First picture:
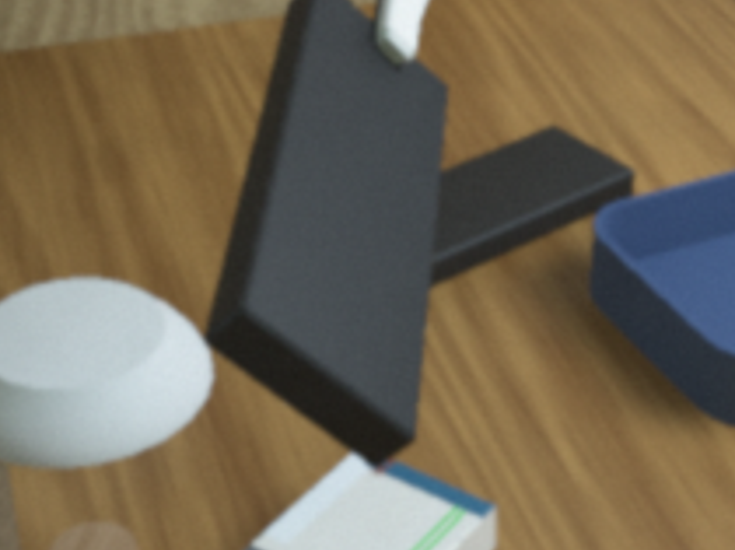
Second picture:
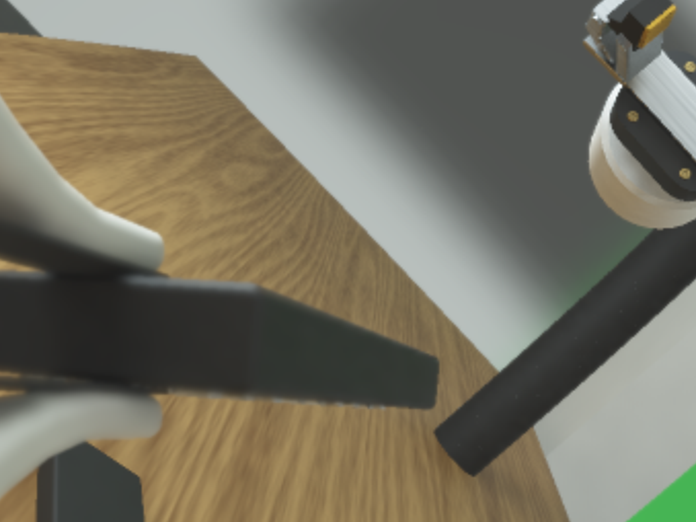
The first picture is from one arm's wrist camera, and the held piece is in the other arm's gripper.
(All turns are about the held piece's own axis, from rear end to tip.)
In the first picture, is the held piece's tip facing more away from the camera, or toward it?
toward

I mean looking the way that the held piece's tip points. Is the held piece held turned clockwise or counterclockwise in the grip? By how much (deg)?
6 degrees clockwise

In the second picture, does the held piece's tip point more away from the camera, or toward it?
away
